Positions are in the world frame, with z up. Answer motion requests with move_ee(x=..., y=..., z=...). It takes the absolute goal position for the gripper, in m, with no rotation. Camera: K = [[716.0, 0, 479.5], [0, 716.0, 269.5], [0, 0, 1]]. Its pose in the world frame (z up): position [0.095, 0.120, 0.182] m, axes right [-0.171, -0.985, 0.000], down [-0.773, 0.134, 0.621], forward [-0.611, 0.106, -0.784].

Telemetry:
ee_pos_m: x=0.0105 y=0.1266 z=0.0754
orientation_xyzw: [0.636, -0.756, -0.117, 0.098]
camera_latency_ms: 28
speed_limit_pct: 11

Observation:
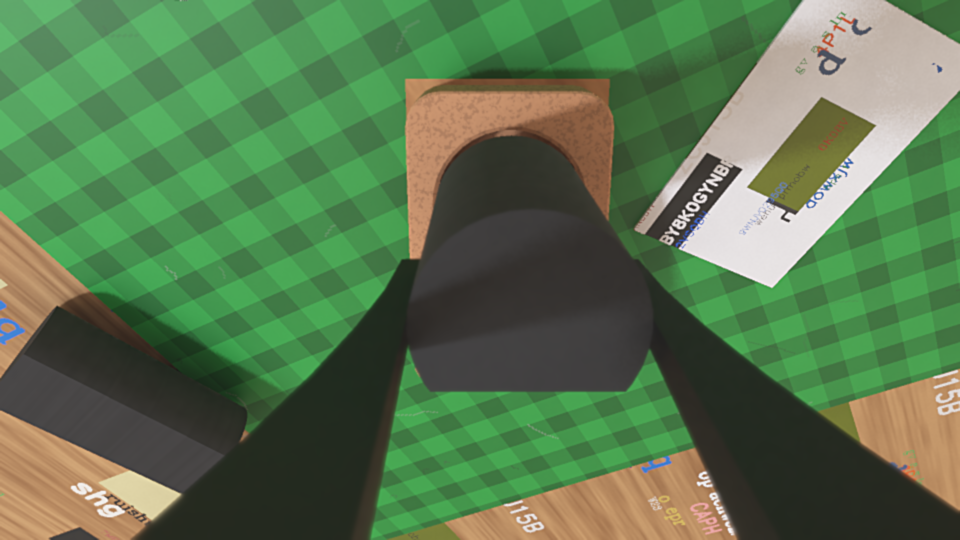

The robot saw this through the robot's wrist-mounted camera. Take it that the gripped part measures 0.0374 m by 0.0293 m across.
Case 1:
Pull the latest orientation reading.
[0.636, -0.756, -0.117, 0.098]

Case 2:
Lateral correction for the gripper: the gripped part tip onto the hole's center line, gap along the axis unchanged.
move_ee(x=0.0104, y=0.1265, z=0.0754)
